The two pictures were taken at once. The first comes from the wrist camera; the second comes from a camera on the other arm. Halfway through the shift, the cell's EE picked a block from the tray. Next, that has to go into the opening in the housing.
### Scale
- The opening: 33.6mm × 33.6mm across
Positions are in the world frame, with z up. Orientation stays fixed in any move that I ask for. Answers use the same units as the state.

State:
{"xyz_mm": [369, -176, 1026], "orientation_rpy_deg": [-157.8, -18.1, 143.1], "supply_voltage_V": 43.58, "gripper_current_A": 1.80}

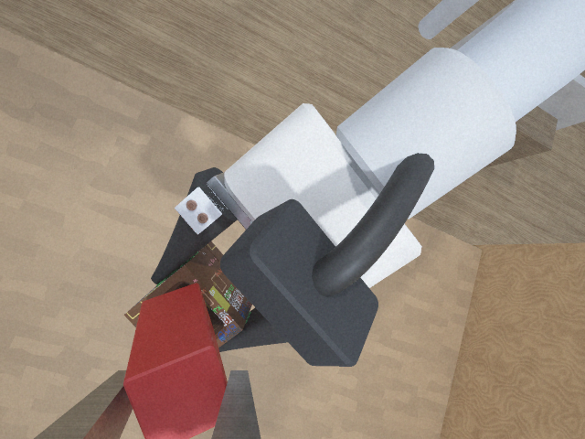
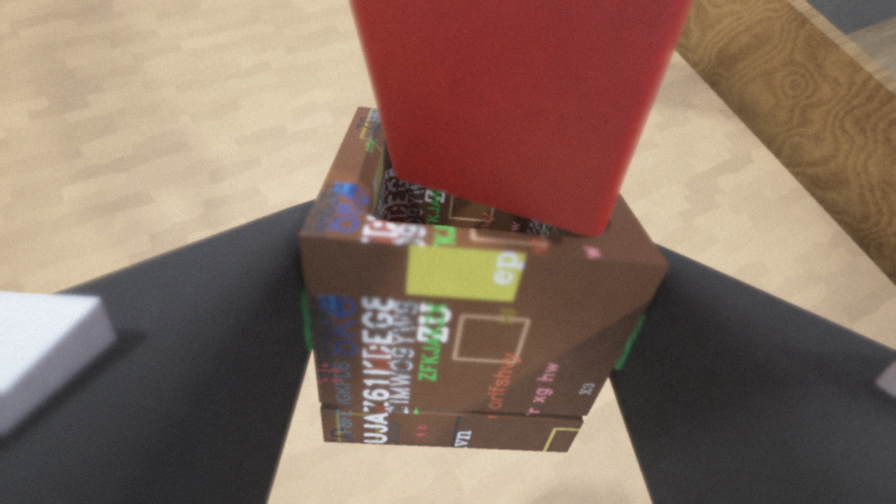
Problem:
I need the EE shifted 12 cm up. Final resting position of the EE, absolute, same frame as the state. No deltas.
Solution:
[369, -176, 1146]
